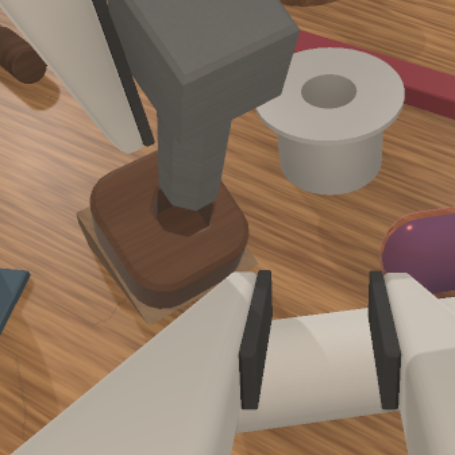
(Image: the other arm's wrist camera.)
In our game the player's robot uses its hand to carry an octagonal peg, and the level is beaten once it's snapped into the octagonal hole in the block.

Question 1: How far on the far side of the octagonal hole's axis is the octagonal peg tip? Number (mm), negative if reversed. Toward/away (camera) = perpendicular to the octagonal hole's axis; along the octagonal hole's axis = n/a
-0.1
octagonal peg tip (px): (190, 182)
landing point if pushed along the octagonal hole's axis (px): (186, 208)
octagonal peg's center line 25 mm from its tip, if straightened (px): (196, 137)
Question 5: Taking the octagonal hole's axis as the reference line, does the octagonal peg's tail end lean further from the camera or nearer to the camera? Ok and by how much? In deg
2° nearer
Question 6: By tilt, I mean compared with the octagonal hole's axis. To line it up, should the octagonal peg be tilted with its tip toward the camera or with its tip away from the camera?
Tilt it 2° with its tip toward the camera.
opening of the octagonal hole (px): (183, 207)
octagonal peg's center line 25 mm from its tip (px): (193, 139)
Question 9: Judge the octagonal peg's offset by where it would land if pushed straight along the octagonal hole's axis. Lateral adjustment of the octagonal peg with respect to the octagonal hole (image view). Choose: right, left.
Left
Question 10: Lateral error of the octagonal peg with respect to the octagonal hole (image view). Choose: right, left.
Right
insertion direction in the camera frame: [-0.26, 0.26, 0.93]
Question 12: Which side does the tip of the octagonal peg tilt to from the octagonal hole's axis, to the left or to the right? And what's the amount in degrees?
1° right
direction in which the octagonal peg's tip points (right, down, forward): [-0.24, 0.24, 0.94]
